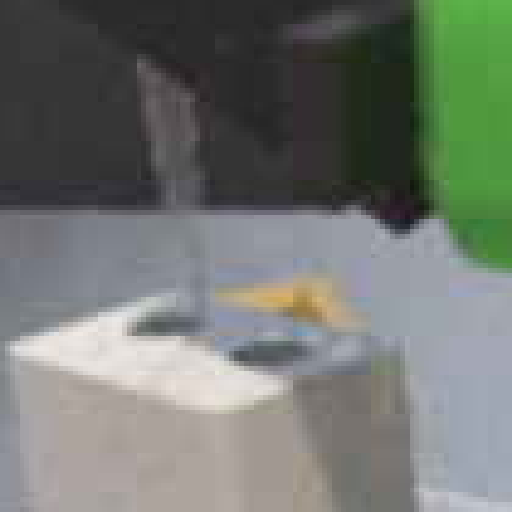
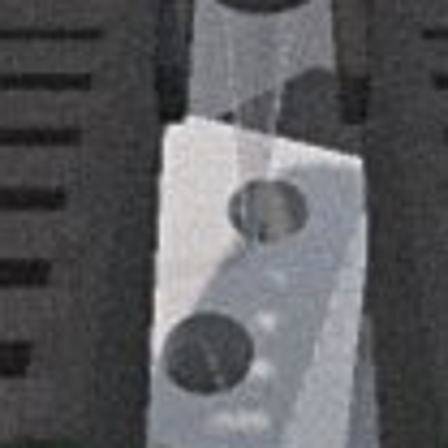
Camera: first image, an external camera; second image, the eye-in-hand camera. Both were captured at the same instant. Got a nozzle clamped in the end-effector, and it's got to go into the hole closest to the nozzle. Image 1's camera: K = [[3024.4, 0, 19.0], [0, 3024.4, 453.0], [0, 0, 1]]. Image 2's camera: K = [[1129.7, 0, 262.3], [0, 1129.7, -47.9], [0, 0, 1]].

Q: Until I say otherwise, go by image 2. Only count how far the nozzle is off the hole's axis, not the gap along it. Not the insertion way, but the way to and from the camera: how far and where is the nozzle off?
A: 6.0 mm too close to the camera

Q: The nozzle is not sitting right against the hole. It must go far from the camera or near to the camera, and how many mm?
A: Far from the camera, by 6.0 mm.

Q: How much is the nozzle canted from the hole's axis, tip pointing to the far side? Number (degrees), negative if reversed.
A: -1

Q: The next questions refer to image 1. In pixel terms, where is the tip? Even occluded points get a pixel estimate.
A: (199, 325)

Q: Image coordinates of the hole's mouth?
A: (166, 326)

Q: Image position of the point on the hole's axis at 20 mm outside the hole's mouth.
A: (143, 153)

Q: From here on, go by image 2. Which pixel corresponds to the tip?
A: (250, 246)

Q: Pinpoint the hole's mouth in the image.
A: (267, 209)

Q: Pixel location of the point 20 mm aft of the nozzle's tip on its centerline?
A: (255, 114)

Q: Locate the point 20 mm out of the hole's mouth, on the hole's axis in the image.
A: (271, 82)

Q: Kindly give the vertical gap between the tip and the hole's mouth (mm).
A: 1.0

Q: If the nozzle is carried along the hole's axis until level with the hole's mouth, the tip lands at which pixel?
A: (250, 252)

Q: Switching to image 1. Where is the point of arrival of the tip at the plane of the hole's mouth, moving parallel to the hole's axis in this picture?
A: (200, 334)
